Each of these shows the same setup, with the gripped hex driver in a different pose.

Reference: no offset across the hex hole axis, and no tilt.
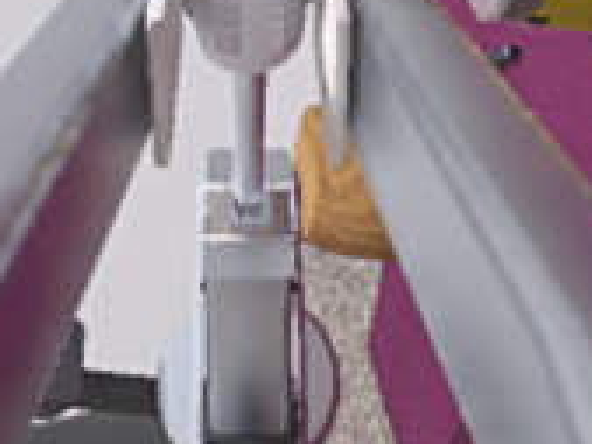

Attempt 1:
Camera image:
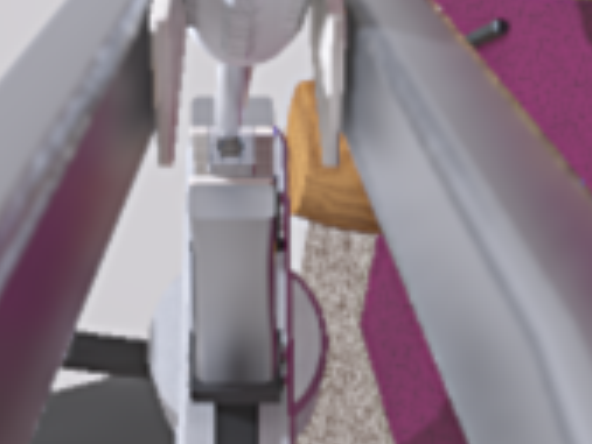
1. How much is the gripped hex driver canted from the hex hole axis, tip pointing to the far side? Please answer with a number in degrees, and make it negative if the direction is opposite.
9
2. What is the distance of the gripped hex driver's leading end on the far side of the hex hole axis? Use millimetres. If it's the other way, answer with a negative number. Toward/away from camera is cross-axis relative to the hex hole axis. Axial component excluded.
1.2
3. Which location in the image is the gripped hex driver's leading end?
[228, 126]
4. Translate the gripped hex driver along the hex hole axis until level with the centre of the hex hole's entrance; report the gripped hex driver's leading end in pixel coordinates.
[228, 139]
